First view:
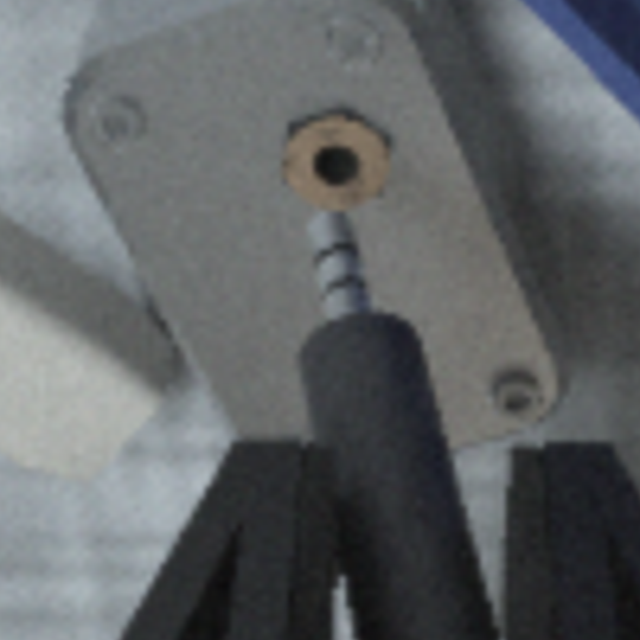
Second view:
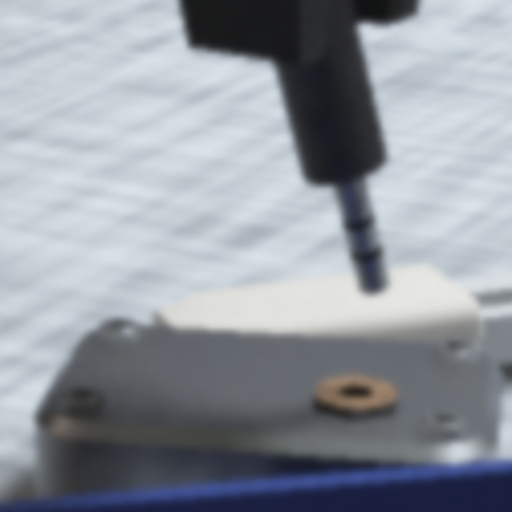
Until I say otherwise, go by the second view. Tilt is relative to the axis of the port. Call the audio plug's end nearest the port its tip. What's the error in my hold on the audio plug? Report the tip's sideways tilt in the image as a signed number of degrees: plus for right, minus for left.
15°
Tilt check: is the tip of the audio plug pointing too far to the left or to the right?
right
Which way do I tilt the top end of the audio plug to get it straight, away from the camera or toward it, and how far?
Away from the camera, 5 degrees
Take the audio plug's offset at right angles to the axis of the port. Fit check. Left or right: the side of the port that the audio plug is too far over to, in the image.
Right
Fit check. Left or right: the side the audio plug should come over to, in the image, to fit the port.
Left
